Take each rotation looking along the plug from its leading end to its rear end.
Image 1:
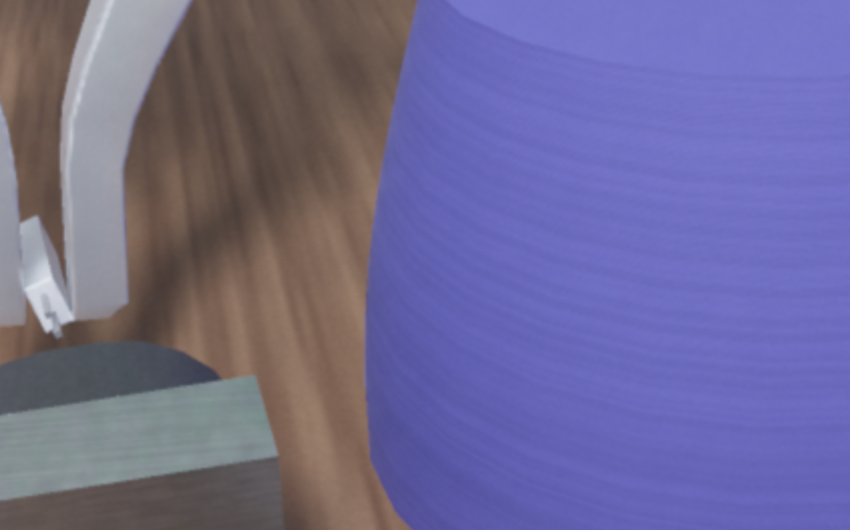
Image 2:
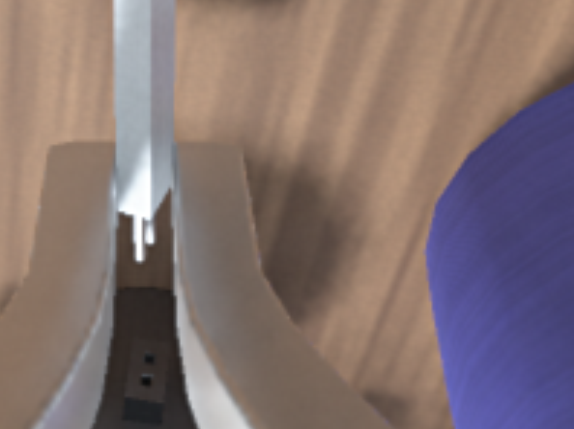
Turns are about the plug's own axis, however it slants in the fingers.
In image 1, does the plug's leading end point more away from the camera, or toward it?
toward
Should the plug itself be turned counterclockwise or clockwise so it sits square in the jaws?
clockwise
